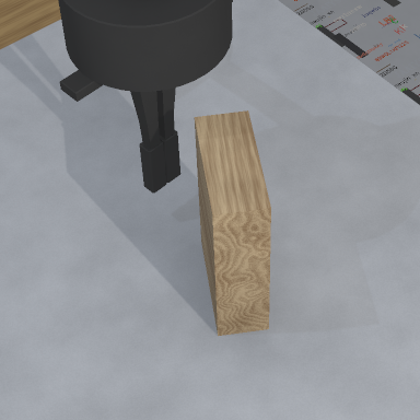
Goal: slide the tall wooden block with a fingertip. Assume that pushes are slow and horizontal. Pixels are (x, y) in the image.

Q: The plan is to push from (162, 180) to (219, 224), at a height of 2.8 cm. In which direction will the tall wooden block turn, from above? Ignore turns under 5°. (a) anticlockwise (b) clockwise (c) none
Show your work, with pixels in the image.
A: In the image, it goes mostly right.
The center of mass is at (232, 226). Projected to the push's height, it's at (233, 251).
The push's line passes above the center of mass.
Pushing right, above the center of mass, turns it clockwise.
Answer: b
